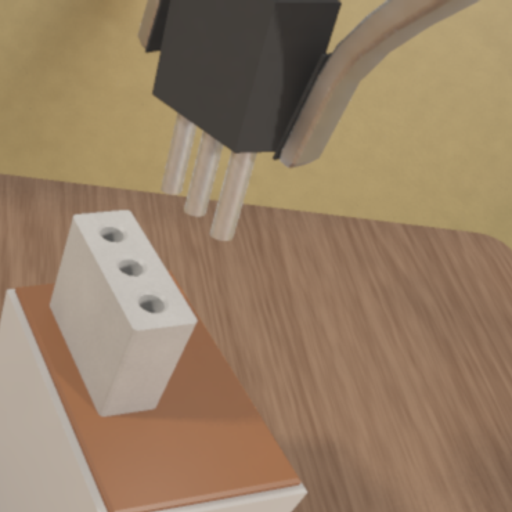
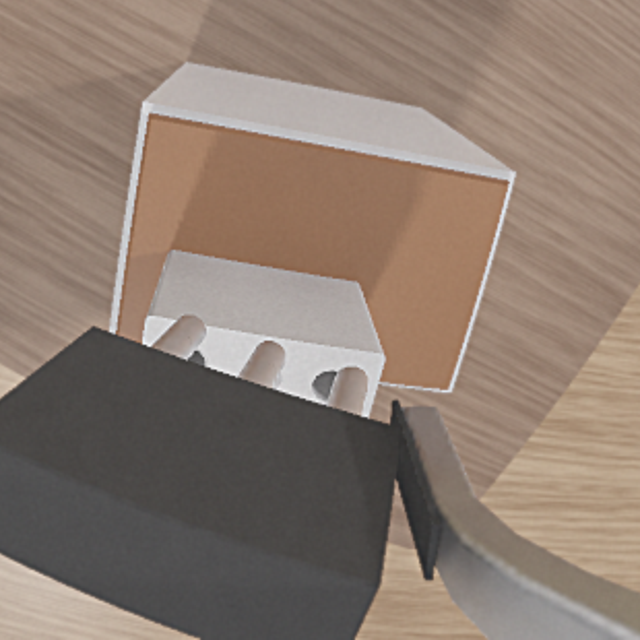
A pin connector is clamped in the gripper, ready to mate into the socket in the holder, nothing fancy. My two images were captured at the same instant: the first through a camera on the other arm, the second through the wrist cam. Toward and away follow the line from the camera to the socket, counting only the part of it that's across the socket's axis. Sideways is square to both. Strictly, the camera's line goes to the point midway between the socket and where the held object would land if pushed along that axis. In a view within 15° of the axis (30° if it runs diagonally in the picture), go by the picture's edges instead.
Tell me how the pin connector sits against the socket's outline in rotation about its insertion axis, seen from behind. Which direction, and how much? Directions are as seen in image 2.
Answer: Clockwise, 3 degrees

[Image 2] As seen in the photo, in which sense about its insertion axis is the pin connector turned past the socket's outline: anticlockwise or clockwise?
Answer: clockwise

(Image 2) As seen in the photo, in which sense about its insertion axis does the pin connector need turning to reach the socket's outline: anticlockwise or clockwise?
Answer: anticlockwise

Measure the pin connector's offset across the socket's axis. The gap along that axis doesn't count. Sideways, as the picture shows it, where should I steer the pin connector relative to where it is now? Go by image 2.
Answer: Further left

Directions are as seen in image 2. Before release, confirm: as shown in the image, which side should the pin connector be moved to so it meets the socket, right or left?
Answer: Left

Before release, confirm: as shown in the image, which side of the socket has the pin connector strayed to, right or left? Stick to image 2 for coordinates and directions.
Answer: Right

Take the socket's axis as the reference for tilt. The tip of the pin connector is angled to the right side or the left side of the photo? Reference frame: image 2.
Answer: It is angled to the right side.

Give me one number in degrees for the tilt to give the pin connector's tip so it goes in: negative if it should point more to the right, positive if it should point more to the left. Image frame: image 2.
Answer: +14°

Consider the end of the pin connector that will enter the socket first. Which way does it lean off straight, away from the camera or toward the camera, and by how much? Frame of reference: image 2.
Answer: Away from the camera, 5°

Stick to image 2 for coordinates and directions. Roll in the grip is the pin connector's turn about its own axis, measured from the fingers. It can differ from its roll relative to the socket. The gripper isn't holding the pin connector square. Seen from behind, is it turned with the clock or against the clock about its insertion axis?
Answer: It's turned with the clock.

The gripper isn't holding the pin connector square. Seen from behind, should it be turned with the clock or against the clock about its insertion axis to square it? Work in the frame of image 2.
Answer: It should be turned against the clock.

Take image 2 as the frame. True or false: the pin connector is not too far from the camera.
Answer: True

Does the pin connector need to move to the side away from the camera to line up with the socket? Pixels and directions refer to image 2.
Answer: Yes
